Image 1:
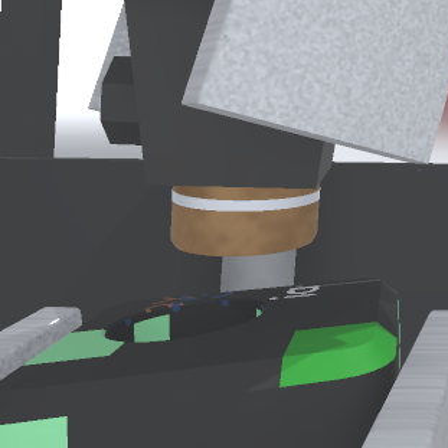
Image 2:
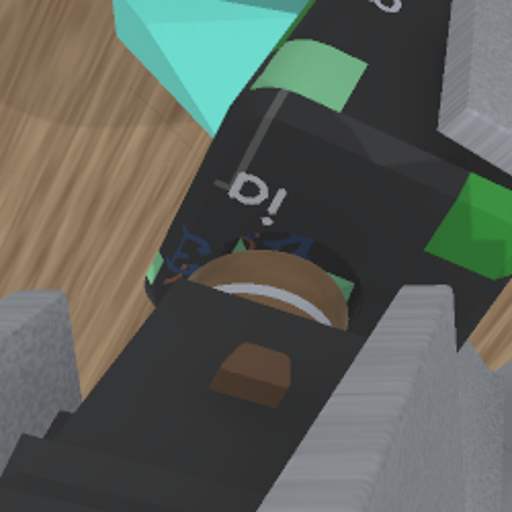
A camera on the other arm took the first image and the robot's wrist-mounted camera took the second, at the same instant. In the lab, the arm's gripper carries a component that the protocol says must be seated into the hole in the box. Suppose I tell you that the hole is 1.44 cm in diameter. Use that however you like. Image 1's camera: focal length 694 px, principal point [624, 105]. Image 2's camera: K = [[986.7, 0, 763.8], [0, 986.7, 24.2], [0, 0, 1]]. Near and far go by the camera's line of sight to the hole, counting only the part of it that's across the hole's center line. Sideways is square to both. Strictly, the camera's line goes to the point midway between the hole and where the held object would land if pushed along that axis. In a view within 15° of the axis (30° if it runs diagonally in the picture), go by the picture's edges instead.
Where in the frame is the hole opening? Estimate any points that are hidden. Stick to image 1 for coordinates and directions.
[188, 317]
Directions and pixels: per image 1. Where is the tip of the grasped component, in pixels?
[246, 239]
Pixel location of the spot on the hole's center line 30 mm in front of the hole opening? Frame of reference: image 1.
[179, 35]
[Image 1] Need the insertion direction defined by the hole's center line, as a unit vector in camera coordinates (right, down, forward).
[0.03, 1.00, 0.01]
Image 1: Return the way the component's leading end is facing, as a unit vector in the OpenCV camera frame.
[-0.08, 1.00, 0.05]
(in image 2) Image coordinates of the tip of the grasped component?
[266, 308]
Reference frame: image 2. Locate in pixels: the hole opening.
[286, 288]
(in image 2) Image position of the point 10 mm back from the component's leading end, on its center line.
[230, 396]
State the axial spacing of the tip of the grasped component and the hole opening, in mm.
8
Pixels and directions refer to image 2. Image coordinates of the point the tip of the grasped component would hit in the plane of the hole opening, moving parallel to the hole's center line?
[297, 249]
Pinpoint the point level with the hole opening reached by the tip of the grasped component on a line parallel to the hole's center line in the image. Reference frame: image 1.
[248, 309]
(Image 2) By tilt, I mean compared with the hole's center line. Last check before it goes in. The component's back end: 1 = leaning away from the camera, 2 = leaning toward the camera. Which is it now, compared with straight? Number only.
2
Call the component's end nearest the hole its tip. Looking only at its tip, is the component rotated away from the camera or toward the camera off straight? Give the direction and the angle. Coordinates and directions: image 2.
Away from the camera, 5°
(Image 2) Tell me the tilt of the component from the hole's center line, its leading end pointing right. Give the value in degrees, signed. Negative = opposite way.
-4
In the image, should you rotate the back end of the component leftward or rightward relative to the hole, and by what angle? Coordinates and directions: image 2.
Leftward, 4°
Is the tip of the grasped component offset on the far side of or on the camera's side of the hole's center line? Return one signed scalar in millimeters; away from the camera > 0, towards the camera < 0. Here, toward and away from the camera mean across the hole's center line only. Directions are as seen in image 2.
-6
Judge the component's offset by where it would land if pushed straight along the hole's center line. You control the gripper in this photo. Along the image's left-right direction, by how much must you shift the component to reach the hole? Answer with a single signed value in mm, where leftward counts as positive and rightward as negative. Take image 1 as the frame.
+6 mm
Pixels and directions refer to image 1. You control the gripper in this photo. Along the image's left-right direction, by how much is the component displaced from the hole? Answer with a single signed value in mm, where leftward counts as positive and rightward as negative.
-6 mm
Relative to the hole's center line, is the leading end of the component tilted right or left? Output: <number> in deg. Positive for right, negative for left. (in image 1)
-4
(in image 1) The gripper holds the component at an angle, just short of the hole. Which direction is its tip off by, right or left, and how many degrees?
Left, 4 degrees
